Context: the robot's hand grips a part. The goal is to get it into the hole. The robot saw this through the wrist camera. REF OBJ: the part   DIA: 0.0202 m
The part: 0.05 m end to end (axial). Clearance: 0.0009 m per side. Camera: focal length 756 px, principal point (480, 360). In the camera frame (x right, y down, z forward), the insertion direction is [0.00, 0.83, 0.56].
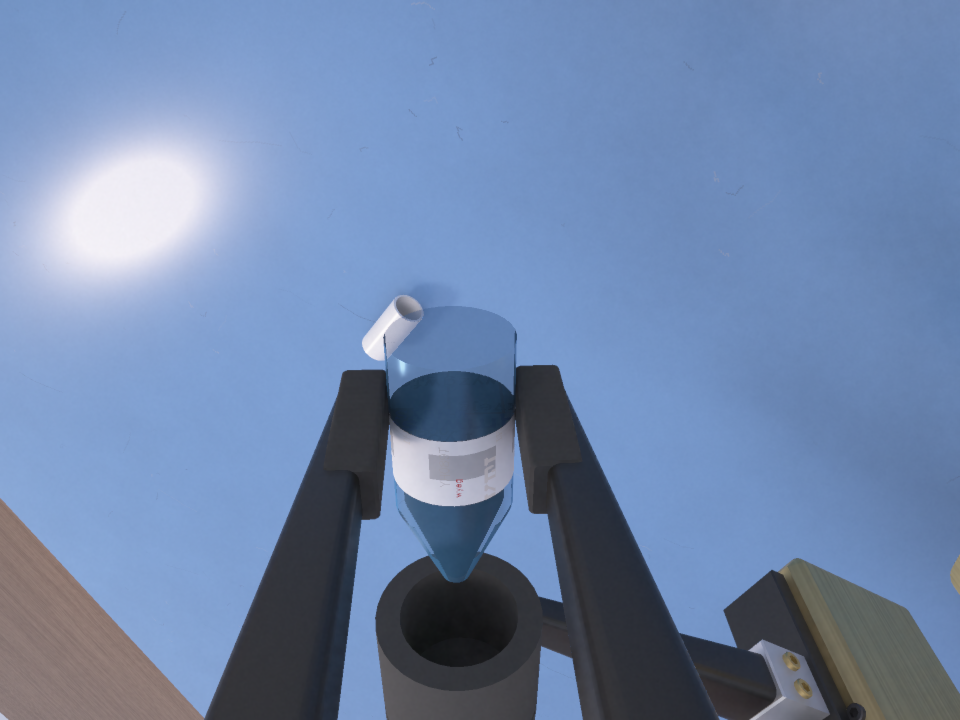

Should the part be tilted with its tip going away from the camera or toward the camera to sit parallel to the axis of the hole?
away

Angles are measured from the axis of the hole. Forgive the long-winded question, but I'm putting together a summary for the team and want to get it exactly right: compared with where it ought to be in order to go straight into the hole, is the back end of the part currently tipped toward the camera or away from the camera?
Away

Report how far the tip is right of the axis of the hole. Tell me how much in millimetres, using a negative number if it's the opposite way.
0

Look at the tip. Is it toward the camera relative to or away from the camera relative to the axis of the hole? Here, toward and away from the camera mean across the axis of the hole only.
away

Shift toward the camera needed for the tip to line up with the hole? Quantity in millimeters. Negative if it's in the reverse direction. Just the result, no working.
4
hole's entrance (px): (459, 614)
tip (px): (456, 572)
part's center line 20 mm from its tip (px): (454, 487)
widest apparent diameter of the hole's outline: 118 px
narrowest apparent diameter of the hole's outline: 99 px
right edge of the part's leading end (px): (470, 571)
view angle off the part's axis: 44.0°

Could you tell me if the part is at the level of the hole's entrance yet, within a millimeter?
no
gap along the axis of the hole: 7 mm
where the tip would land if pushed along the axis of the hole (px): (456, 597)
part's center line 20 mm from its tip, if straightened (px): (454, 492)
